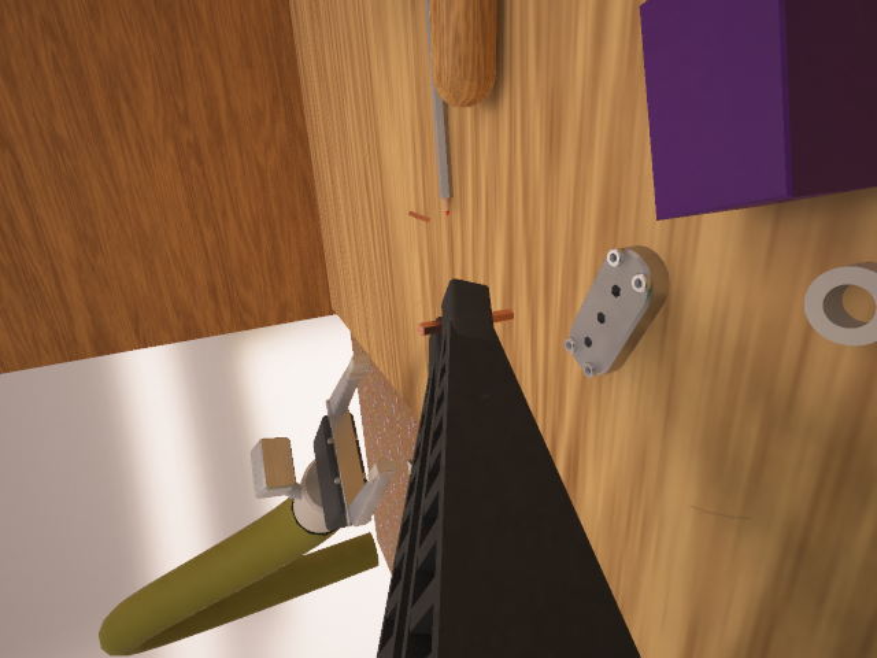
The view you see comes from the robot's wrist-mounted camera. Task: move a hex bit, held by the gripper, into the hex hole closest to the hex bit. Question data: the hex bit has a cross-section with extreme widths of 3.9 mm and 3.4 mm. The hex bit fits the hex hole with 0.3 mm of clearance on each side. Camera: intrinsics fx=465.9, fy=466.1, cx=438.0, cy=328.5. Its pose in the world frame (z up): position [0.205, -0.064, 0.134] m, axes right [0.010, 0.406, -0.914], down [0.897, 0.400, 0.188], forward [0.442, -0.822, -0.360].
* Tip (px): [510, 314]
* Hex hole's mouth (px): [615, 291]
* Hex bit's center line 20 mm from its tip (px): [456, 323]
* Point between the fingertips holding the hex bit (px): [457, 314]
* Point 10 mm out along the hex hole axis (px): [592, 295]
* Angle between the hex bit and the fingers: 63 degrees
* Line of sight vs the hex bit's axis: 51 degrees
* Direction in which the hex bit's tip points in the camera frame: [0.86, -0.14, 0.50]
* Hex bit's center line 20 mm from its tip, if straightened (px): [452, 326]
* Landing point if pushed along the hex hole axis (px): [616, 292]
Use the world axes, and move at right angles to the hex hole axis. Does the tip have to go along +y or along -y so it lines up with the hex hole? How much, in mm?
0.4 mm -y
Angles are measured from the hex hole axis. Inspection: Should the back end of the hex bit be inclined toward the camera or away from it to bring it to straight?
The back end should be inclined 9° away from the camera.
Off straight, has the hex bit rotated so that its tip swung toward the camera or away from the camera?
Away from the camera
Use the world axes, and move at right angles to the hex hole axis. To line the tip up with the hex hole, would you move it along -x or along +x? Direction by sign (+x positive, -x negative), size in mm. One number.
-0.6
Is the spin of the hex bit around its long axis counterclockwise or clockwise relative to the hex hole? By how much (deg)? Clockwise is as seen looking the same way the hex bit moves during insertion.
Hard to tell from this view: somewhere between 10 degrees clockwise and 29 degrees counterclockwise. A closer look or another angle would help.
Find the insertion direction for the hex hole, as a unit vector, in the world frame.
[0.00, 0.00, -1.00]
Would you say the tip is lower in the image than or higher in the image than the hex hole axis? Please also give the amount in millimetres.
0.7 mm lower
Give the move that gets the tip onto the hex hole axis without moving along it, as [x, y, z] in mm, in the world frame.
[-0.6, -0.4, 0.0]
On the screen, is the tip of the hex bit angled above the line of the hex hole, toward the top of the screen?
No
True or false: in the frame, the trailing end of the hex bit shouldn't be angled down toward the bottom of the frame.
False
